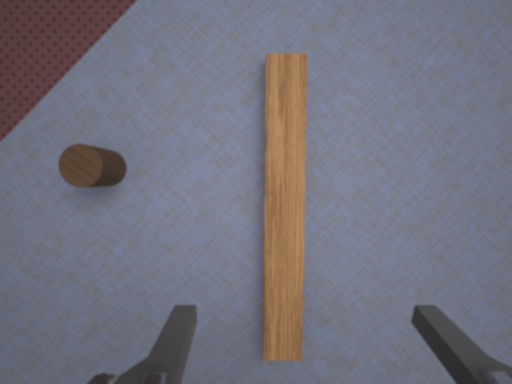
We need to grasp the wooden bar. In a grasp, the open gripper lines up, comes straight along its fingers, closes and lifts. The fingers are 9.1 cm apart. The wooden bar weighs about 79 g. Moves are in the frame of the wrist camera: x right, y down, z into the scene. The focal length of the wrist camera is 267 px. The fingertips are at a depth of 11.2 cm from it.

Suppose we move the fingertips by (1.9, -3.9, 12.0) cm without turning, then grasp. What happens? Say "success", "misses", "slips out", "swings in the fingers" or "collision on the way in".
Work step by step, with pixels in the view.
Open fingertips: (249, 206) and (354, 206)
Their height above the table: 1.1 cm
Way in: clear.
The fingers overlap it by 0.5 cm from their tips.
Width at the pads: 3.3 cm
Once gripped, the pads press on it head-on.
Weight: about 79 g
Center of mass: (283, 209)
The pads can hold that.
Answer: success

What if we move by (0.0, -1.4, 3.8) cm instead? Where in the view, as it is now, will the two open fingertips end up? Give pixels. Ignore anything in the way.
(211, 258) and (373, 259)

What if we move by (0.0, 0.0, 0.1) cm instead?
(197, 312) and (411, 313)

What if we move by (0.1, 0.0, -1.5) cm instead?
(192, 332) and (439, 332)

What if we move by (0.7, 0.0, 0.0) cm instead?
(213, 314) and (429, 314)

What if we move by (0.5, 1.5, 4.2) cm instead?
(220, 307) and (377, 307)
